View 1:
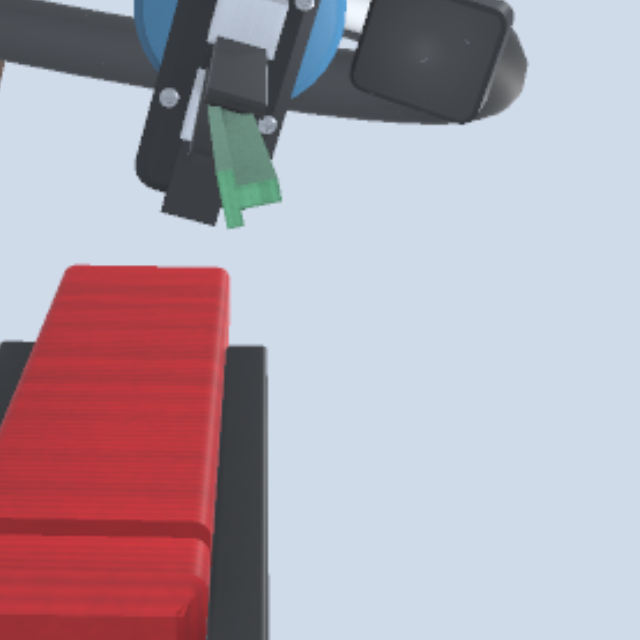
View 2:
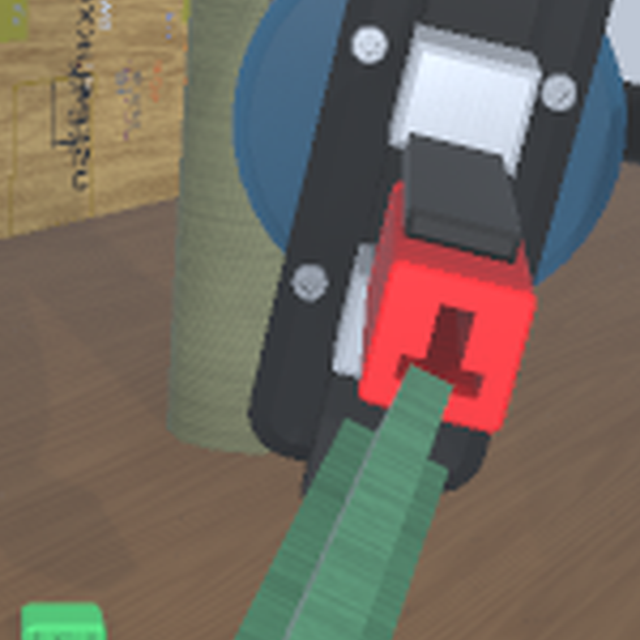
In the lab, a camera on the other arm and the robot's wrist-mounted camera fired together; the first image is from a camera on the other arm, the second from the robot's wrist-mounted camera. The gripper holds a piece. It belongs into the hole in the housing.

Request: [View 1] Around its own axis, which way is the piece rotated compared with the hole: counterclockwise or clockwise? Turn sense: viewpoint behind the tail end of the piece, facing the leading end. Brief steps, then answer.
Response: Across its leading end, its midline runs from [225, 201] to [277, 191]
Matched to the hole, that would run from [224, 196] to [277, 196]
So it's rolled about 11° clockwise
Answer: Clockwise
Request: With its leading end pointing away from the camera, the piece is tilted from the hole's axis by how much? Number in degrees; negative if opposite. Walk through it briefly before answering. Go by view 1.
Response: Leading end at [251, 196]
50 mm back along its center line: [236, 137]
If it were straight, that would be at [254, 105]
The difference has a component of 33.5 px away from the camera
At about 5.24 px/mm, that's 33.5 / 5.24 = 6.4 mm
Its tail end leans asin(6.4 / 50) = 7° that way, so its leading end points toward the camera
Answer: -7
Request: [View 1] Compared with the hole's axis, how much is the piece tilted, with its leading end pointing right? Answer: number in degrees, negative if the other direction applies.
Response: 3
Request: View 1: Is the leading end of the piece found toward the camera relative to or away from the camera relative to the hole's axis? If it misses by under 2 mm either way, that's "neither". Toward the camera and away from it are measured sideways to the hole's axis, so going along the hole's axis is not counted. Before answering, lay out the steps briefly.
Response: View 1: leading end at [251, 196], hole at [148, 339]
View 2: leading end at [408, 422], hole at [446, 349]
Let g be the gap along the axis, d the offset away from view 1's camera, and s the offset to the right in view 1
s ≈ 9.6 mm
In view 1 it looks 22.6 mm out along the axis: 0.45 g - 0.89 d + 0.09 s = 22.6
In view 2 it looks -3.2 mm across the axis (right is positive): -0.98 d + 0.22 s = -3.2
Solving: g = 59.0 mm, d = 5.4 mm
Answer: Away
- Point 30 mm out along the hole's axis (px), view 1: [172, 224]
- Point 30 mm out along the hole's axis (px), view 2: [452, 439]
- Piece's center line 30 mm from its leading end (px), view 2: [341, 583]
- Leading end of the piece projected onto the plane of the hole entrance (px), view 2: [408, 248]
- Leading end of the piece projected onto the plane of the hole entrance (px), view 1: [244, 402]
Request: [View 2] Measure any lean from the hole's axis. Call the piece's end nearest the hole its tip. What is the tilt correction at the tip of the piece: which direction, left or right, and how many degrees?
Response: Left, 8°
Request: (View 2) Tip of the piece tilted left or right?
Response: Right
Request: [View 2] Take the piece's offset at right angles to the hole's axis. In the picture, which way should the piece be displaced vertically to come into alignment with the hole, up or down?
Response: Down
